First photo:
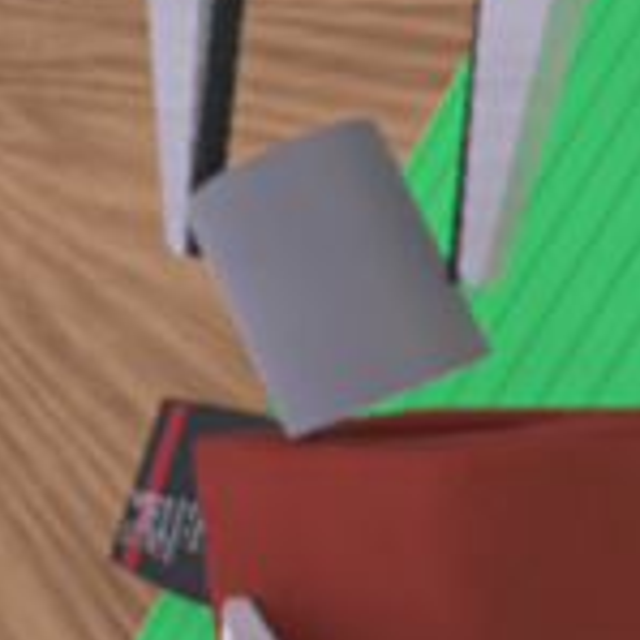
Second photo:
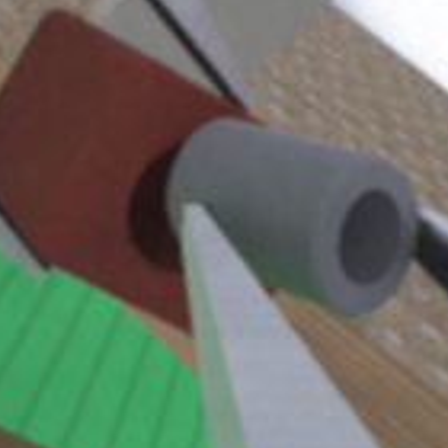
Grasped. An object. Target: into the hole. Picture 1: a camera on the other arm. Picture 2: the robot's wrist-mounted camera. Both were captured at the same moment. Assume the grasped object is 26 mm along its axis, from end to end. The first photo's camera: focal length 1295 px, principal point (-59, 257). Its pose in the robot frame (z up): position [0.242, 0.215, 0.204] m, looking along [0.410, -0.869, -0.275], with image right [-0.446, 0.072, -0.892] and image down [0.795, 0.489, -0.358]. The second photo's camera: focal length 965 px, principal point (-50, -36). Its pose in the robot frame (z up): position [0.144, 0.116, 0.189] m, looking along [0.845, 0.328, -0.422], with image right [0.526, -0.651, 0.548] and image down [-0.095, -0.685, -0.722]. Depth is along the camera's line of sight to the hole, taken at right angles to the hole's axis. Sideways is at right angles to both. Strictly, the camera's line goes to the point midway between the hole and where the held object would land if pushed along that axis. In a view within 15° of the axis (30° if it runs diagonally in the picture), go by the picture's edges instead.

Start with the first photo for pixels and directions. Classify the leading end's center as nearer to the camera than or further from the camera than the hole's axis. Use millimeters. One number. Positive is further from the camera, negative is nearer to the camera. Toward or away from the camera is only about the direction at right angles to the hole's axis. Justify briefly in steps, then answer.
The first photo: leading end at (389, 395), hole at (432, 424)
The second photo: leading end at (220, 187), hole at (195, 211)
Let g be the gap along the axis, d the offset away from the first photo's camera, and s the offset to the right in the first photo
s ≈ -3.7 mm
In the first photo it looks 3.1 mm out along the axis: 1.0 g + 0.09 d = 3.1
In the second photo it looks 0.6 mm out along the axis: 0.57 g + 0.72 d - 0.4 s = 0.6
Solving: g = 3.5 mm, d = -4.0 mm
Answer: -4.0
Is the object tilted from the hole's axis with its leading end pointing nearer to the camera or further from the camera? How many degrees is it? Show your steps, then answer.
If it were straight, the object would be seen about 86° from end-on
It's seen about 89° from end-on
Its rear end leans 89 - 86 = 3° further from the camera, so its leading end points nearer to the camera
Answer: 3° nearer
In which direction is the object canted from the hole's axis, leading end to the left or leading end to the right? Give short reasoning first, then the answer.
Leading end at (389, 395)
20 mm back along its center line: (301, 214)
If it were straight, that would be at (363, 195)
The difference has a component of 64.8 px to the left
At about 10.37 px/mm, that's 64.8 / 10.37 = 6.2 mm
Its rear end leans asin(6.2 / 20) = 18° that way, so its leading end points to the right
Answer: right
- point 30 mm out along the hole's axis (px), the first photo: (394, 130)
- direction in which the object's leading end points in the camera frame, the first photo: [0.38, 0.90, -0.20]
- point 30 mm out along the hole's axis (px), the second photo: (307, 304)
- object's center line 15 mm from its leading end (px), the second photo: (301, 214)
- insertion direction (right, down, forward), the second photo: [-0.22, -0.14, 0.97]
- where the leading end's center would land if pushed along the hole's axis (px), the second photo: (209, 179)
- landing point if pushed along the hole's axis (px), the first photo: (393, 430)
